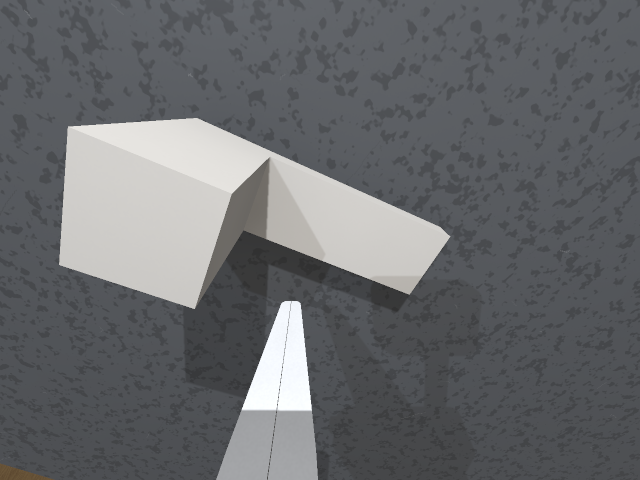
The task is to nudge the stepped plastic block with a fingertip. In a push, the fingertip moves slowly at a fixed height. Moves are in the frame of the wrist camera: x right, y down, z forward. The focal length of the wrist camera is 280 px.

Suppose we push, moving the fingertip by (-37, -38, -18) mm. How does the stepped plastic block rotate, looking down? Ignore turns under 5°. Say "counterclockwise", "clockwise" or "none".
clockwise
